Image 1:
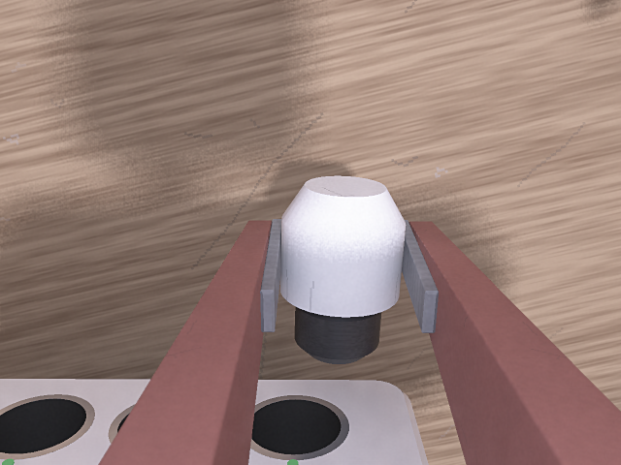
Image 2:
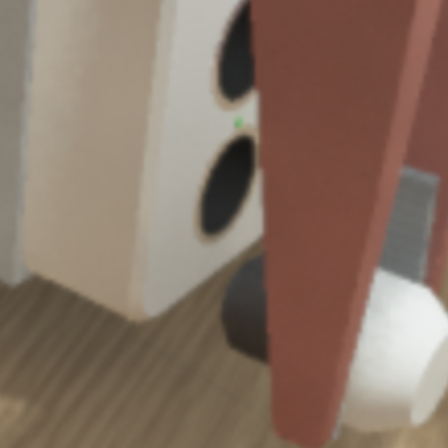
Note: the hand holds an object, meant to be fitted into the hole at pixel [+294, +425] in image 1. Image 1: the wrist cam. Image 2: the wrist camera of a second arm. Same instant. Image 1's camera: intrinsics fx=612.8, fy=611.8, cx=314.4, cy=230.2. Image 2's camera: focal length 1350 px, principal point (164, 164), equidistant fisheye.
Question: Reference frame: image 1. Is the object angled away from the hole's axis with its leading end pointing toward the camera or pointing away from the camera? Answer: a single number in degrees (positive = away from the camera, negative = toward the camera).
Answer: +2
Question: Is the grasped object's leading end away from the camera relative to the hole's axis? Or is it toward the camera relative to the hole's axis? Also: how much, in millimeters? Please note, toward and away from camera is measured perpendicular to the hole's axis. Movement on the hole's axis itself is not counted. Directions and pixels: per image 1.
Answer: Away, 13.4 mm
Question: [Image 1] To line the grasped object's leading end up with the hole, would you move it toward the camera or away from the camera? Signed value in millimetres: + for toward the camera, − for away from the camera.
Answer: +13.4
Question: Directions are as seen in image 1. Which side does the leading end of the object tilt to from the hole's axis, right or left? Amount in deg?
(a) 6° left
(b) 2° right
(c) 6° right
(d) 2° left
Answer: d
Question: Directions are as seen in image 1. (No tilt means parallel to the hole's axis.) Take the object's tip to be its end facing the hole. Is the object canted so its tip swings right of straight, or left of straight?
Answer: Left
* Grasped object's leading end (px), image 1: (336, 348)
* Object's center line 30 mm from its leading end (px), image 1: (343, 217)
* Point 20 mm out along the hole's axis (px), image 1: (294, 334)
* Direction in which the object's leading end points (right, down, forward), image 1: [-0.04, 0.94, 0.33]
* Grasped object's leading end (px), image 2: (242, 294)
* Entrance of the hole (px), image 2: (228, 185)
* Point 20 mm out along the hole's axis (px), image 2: (331, 228)
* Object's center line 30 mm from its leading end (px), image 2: (400, 362)
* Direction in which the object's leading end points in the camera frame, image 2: [-0.81, -0.32, 0.49]
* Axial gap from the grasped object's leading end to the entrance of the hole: 10.1 mm
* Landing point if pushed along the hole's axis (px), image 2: (191, 271)
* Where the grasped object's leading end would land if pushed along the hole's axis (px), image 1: (335, 389)
